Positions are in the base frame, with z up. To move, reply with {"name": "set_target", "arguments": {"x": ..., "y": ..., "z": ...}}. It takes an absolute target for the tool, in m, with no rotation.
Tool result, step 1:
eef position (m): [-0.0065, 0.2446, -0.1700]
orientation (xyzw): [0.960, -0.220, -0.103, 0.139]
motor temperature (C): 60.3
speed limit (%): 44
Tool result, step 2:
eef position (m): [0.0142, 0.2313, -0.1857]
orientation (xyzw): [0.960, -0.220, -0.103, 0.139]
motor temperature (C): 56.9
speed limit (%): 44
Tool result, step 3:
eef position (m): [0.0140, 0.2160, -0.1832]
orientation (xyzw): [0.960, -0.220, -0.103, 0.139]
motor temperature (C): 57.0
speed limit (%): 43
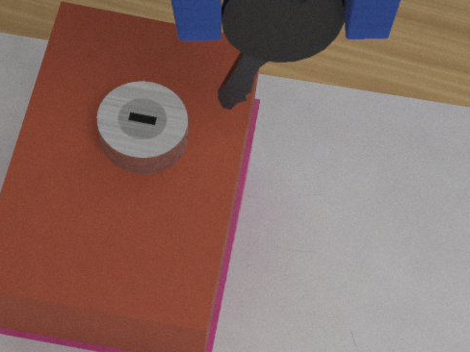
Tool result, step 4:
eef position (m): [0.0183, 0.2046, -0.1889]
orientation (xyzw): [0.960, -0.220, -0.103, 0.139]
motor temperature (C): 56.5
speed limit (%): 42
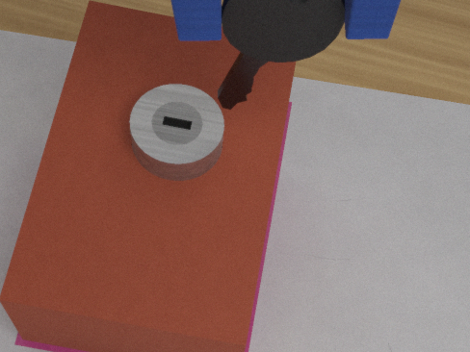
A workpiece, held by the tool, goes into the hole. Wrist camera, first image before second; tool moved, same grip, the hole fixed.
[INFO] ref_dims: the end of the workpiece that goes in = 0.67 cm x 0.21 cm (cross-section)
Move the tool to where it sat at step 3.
{"name": "set_target", "arguments": {"x": 0.0140, "y": 0.2160, "z": -0.1832}}
